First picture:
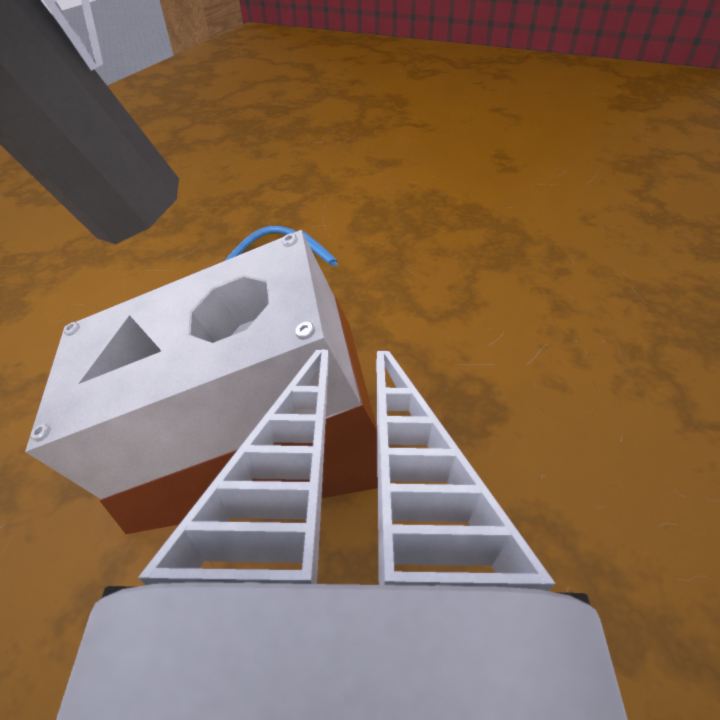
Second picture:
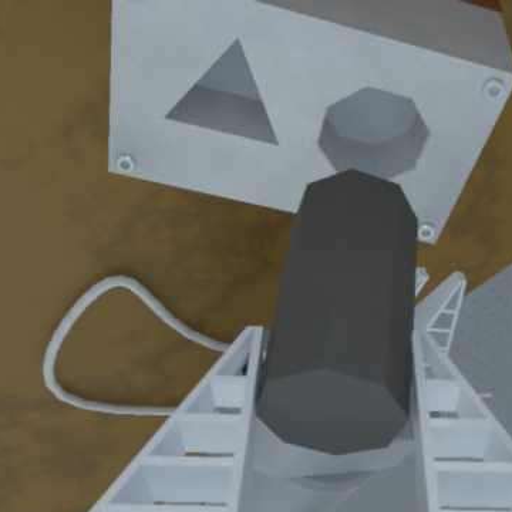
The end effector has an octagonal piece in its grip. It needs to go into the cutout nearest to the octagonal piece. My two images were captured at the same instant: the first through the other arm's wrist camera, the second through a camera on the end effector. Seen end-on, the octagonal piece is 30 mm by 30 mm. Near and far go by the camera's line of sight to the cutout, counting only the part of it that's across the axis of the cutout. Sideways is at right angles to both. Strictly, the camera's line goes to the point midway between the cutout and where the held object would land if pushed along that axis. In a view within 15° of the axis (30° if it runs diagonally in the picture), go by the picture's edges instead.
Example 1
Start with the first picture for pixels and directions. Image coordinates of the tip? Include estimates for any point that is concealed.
(138, 208)
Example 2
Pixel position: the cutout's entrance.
(228, 307)
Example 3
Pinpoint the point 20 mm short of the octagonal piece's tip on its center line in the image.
(91, 155)
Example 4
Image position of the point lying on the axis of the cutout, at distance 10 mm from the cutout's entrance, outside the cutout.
(214, 288)
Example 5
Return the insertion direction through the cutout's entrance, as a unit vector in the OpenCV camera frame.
[0.31, 0.62, 0.72]
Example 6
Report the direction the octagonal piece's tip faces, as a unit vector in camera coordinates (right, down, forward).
[0.37, 0.55, 0.74]
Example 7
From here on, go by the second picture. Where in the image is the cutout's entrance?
(373, 139)
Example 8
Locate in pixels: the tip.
(355, 219)
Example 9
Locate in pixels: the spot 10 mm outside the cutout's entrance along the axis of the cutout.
(373, 158)
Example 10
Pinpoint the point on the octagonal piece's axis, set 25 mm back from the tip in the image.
(346, 289)
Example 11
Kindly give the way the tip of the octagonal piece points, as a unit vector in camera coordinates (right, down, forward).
[0.09, -0.78, 0.62]
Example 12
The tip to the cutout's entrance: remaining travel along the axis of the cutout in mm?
46 mm
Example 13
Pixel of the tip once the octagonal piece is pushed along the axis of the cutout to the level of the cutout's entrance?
(355, 122)
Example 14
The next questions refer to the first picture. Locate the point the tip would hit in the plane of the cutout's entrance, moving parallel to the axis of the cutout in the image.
(212, 306)
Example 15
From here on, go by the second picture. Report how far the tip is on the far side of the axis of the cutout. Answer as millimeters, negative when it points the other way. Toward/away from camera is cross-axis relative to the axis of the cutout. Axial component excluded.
-6
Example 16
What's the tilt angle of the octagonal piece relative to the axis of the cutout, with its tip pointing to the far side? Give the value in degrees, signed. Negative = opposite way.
-1
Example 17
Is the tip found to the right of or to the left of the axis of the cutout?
Left
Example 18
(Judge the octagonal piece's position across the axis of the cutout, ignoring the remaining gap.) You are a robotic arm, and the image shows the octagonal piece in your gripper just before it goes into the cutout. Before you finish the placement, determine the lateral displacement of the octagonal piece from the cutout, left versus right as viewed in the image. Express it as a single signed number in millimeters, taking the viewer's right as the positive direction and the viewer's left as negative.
-5 mm
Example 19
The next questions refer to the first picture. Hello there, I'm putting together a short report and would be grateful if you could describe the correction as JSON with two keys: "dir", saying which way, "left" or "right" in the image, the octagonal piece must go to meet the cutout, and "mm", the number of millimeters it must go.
{"dir": "right", "mm": 5}
